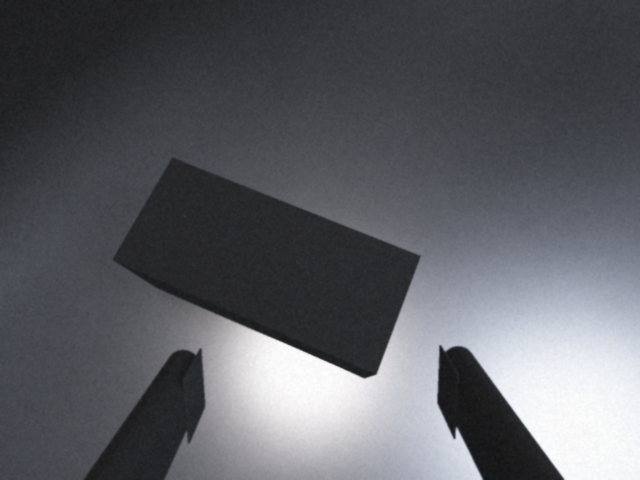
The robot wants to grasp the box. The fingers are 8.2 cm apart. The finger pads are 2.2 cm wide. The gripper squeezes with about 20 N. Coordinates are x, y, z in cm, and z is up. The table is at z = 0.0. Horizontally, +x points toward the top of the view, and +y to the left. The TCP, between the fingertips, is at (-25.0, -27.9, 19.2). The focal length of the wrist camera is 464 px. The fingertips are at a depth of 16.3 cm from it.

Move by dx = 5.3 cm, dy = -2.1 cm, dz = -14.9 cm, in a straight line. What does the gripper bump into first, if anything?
The box
